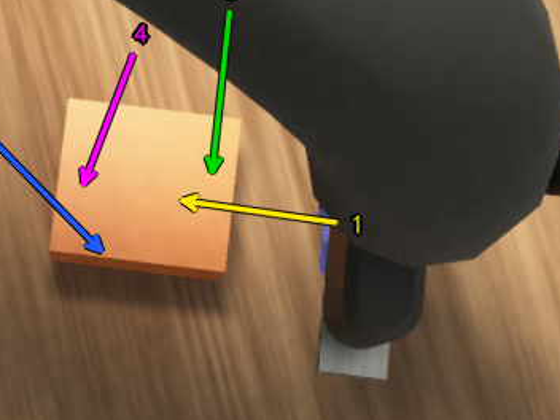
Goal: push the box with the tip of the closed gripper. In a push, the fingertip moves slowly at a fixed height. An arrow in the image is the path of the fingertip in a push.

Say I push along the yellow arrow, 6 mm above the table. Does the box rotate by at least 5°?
No.
